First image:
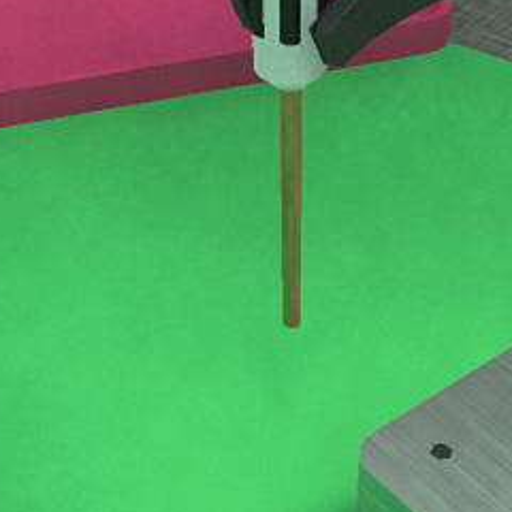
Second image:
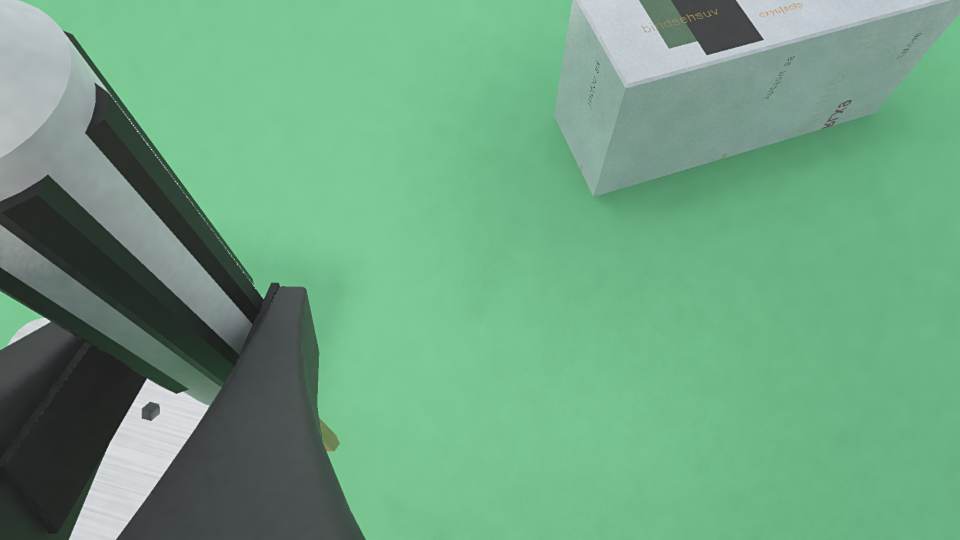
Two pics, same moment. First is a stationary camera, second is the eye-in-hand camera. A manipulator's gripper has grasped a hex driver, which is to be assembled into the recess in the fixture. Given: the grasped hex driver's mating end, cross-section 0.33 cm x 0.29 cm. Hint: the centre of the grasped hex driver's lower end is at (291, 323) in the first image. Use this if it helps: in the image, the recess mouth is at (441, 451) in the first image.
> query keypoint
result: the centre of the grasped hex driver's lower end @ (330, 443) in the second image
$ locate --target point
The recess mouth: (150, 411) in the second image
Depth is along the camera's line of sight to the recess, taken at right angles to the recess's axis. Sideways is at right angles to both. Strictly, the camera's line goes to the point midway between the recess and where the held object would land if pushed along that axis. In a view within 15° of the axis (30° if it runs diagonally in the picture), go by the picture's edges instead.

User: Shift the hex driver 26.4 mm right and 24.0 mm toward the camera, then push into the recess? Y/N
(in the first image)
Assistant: No. Roll the hex driver 13° clockwise, as seen from its back end. Then make that move, and guide it straight in.
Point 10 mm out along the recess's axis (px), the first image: (446, 408)
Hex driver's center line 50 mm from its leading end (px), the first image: (290, 80)
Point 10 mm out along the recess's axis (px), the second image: (123, 398)
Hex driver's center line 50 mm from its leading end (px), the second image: (242, 361)
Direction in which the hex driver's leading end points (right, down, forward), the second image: [-0.04, 0.43, 0.90]
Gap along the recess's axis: 3.8 mm
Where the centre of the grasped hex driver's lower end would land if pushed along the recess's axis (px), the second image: (335, 447)
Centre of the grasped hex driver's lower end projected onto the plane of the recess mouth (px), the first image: (291, 339)
